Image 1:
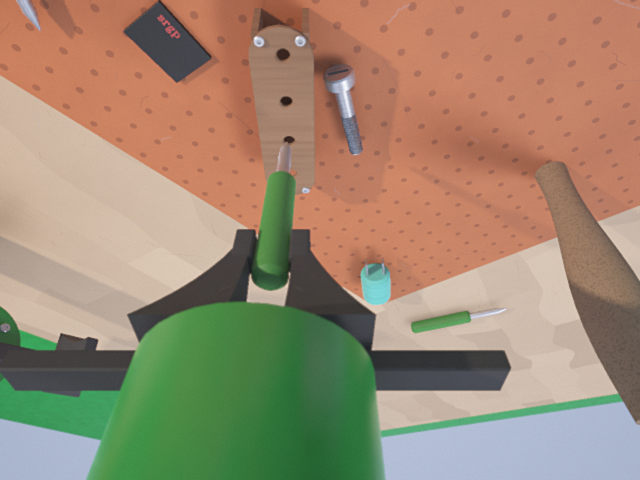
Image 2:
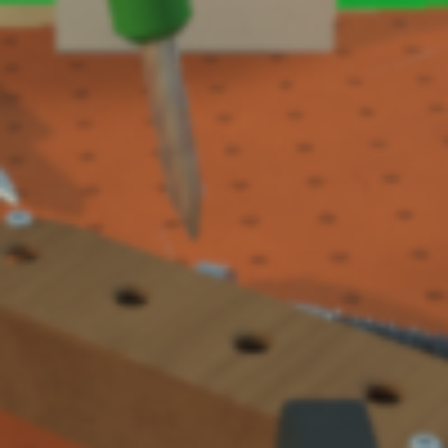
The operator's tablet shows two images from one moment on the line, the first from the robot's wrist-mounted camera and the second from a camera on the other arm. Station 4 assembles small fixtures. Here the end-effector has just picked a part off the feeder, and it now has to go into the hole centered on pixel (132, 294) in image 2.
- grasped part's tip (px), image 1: x=286, y=142
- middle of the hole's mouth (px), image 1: x=286, y=102
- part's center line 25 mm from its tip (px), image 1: x=283, y=170
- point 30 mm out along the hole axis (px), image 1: x=284, y=145
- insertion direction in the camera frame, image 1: [-0.01, -0.80, 0.60]
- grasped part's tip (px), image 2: x=195, y=241
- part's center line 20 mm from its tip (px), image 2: x=172, y=121
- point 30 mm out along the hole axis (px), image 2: x=133, y=128
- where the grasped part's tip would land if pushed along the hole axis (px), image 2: x=192, y=318
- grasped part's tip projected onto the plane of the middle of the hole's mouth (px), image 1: x=287, y=123
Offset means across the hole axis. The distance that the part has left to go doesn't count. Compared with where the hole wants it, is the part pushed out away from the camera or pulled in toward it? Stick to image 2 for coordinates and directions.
Pulled in
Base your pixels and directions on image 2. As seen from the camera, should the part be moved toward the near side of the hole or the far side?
far
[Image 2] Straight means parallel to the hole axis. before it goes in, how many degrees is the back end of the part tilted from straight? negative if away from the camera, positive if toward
-7°
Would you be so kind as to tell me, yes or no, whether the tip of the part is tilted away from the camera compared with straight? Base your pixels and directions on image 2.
No
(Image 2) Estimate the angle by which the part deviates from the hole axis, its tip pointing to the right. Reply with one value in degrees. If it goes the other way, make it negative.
11
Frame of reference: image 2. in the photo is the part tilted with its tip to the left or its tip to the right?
right
